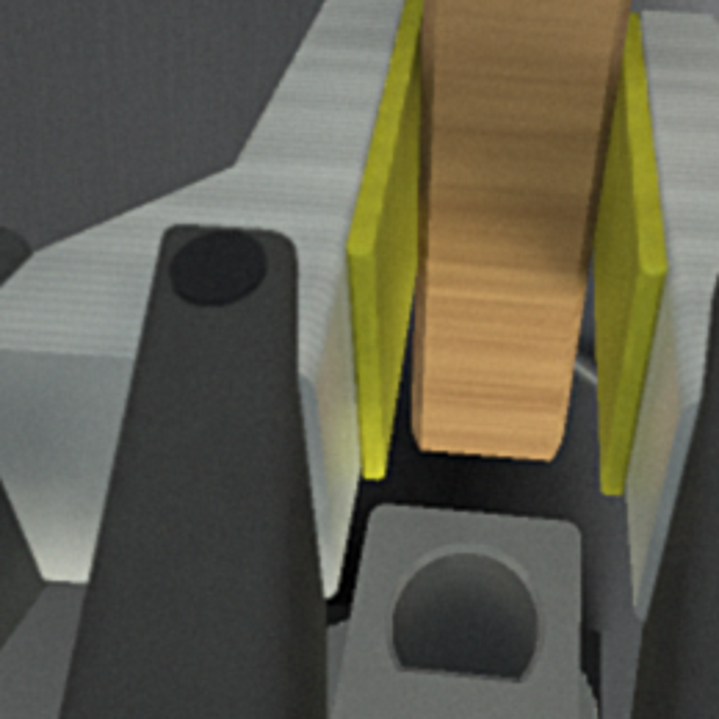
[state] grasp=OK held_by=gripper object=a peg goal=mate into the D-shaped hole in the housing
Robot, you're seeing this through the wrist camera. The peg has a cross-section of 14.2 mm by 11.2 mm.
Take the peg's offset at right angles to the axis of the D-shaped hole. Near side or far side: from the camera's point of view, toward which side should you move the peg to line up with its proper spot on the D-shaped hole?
Near side

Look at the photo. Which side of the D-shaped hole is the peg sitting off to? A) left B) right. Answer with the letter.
B

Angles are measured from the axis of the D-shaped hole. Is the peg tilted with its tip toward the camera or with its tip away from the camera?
It's tilted 2.1° with its tip toward the camera.

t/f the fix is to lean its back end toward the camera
true
